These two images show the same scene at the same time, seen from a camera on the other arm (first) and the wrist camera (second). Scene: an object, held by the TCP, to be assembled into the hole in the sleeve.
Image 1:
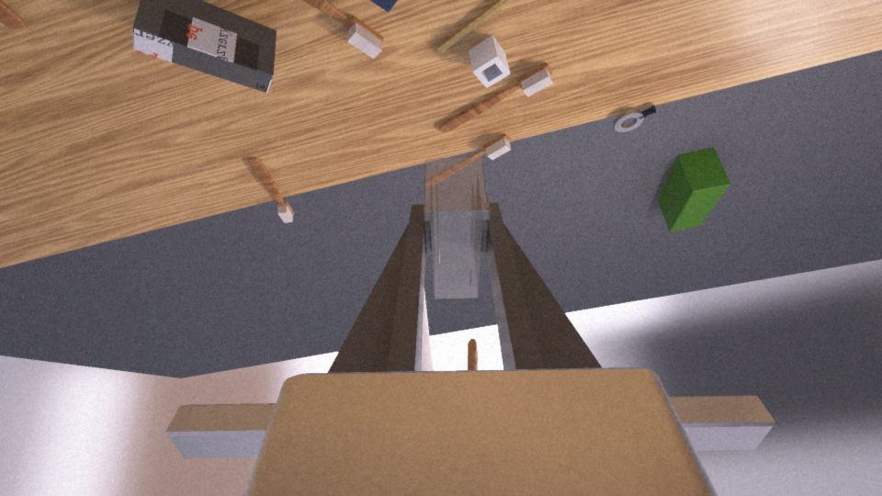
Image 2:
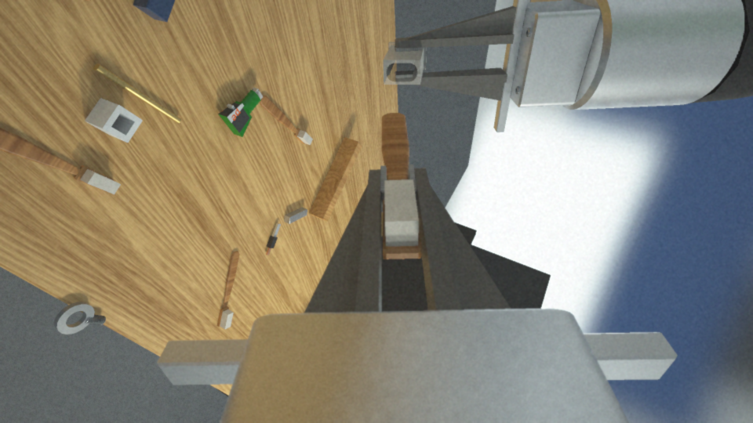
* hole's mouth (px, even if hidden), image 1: (455, 273)
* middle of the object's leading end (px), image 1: (473, 344)
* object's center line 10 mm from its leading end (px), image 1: (472, 359)
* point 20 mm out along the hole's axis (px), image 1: (455, 307)
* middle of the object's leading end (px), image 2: (393, 115)
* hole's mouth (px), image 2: (401, 72)
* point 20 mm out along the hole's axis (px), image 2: (398, 83)
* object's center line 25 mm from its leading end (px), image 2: (394, 136)
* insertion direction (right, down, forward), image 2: [0.16, -0.60, 0.78]
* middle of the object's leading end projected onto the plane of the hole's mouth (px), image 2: (402, 85)
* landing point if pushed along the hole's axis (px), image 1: (477, 273)

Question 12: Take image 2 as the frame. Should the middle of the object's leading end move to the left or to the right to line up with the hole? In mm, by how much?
3 mm left

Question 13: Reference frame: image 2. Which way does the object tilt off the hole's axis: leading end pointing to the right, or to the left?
left

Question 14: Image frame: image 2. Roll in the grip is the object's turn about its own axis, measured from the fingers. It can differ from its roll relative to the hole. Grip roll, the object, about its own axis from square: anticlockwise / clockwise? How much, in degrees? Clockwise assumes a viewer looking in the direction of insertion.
0 degrees

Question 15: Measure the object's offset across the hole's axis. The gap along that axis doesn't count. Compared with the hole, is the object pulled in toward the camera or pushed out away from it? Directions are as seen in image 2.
Pushed out

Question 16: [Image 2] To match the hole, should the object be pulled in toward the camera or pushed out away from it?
Pulled in

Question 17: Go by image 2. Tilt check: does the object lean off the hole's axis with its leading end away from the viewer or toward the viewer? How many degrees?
3 degrees away
